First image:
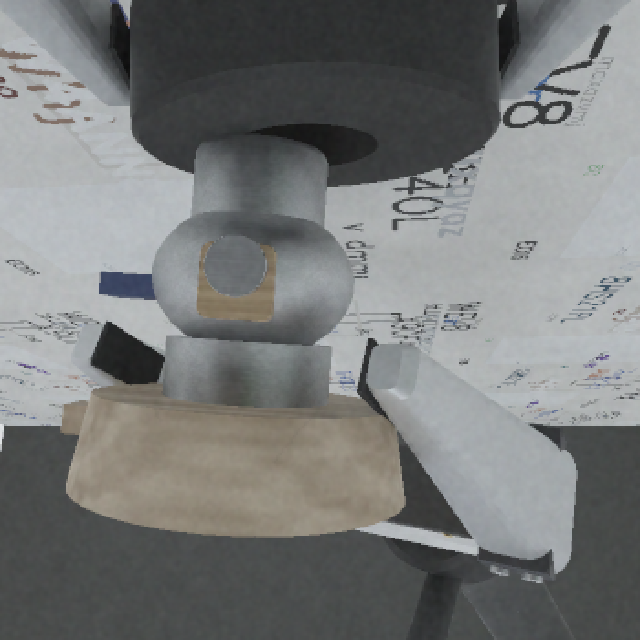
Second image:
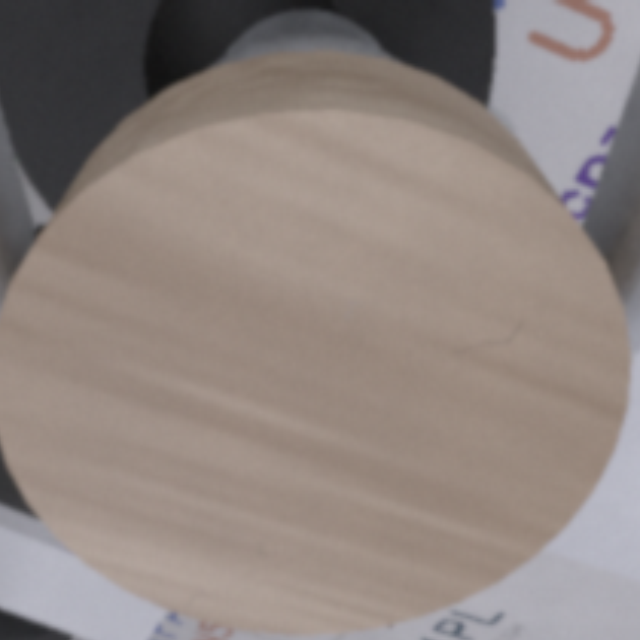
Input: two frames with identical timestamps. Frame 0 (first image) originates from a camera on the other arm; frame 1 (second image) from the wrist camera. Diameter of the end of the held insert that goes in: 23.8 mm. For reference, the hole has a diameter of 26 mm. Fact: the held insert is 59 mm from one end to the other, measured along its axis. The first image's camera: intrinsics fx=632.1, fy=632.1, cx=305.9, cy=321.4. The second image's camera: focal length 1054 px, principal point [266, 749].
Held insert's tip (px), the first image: [262, 154]
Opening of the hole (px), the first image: [305, 148]
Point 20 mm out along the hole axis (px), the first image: [306, 259]
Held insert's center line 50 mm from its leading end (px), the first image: [243, 434]
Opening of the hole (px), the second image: [249, 80]
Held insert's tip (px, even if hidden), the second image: [303, 114]
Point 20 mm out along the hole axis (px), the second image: [231, 161]
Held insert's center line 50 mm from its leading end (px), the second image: [306, 375]
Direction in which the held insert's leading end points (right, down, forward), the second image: [0.01, -0.84, 0.54]
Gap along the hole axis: 1.0 mm
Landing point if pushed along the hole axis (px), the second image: [304, 110]
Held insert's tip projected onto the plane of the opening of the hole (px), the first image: [262, 149]

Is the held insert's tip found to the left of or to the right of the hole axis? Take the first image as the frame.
Left

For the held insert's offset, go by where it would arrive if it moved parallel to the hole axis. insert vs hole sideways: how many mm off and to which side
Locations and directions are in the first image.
7.6 mm, left

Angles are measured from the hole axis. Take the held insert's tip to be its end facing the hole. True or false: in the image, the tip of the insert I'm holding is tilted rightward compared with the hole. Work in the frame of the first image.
True

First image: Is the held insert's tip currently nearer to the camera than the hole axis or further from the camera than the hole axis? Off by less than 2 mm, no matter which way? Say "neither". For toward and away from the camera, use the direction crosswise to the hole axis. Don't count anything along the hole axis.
neither

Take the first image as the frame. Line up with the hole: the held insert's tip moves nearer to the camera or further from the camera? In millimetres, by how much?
Nearer, 0.3 mm

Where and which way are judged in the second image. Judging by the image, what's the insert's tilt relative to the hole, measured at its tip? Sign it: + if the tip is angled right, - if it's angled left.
-5°

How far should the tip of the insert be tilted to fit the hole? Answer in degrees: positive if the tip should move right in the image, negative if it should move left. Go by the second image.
+5°
